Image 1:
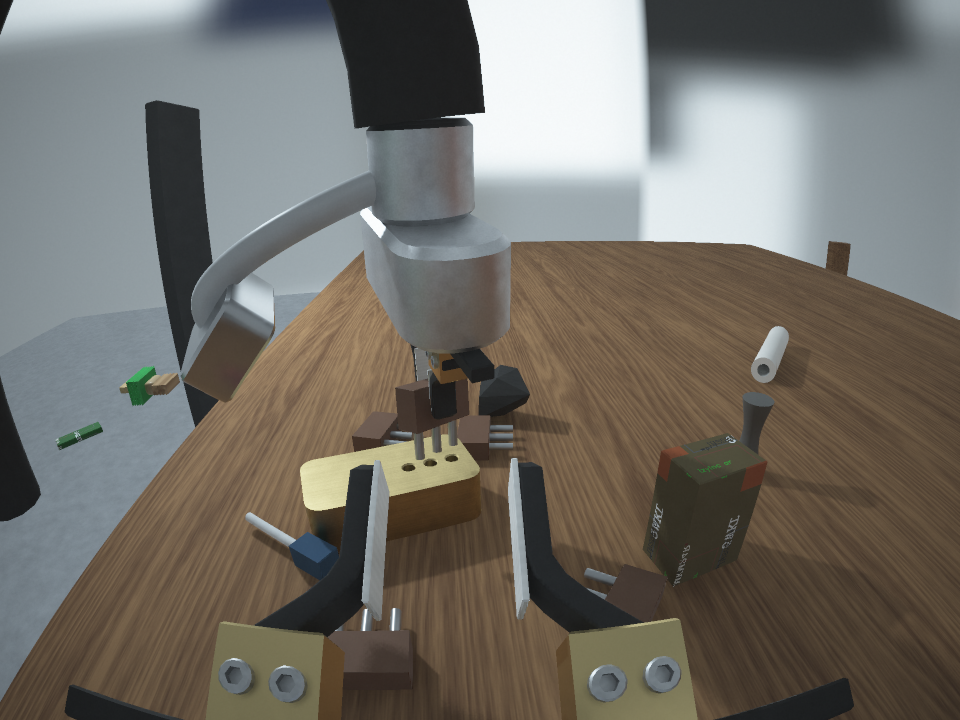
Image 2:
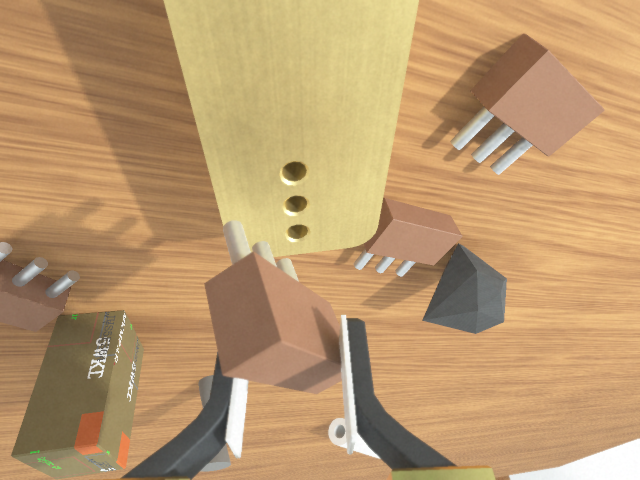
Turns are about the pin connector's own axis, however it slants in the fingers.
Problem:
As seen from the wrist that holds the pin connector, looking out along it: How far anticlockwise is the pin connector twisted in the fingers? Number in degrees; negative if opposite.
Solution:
+29

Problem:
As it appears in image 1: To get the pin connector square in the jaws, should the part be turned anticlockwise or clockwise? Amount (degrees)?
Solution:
Clockwise, 29 degrees

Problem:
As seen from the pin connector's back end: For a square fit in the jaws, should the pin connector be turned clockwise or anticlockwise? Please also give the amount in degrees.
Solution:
Clockwise, 29 degrees

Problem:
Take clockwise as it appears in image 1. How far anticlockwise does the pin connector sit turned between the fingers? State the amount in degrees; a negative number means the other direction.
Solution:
+29
